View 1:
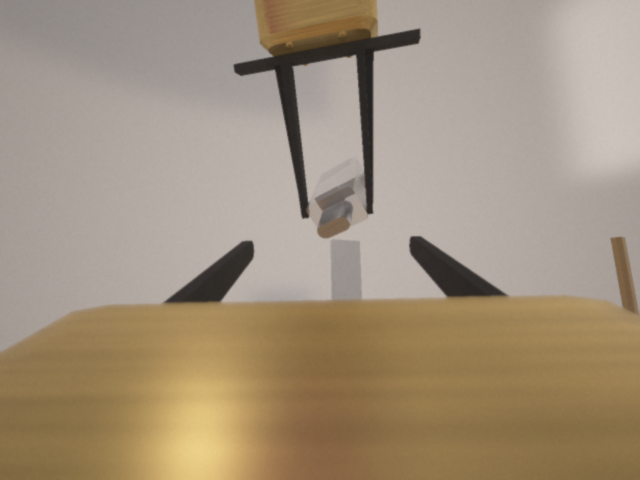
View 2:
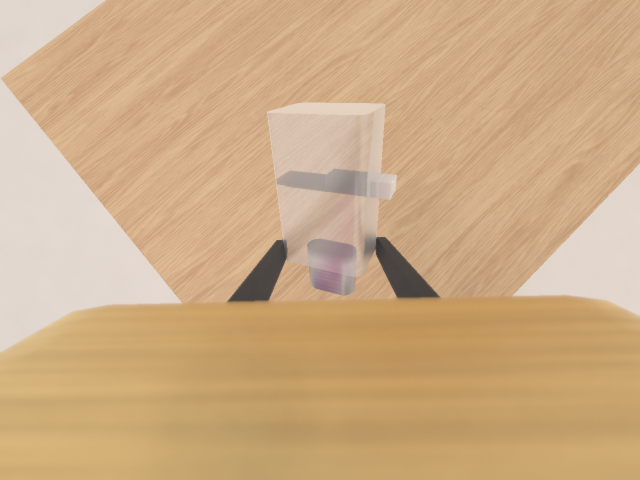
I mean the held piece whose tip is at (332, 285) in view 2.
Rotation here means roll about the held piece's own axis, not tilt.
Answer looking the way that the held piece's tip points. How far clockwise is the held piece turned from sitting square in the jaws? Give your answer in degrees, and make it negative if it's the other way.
23

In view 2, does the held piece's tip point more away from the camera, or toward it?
away
